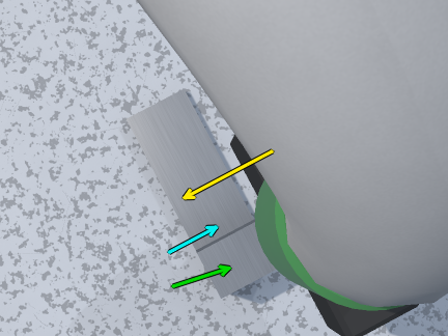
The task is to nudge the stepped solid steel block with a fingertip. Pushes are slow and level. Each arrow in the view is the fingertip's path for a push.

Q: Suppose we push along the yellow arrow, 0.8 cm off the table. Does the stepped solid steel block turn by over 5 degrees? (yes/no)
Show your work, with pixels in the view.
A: The push goes from (271, 151) to (184, 197).
In the view, it goes mostly left.
The center of mass is at (220, 225).
The push's line passes above the center of mass.
Pushing left, above the center of mass, turns it counterclockwise.
Answer: yes
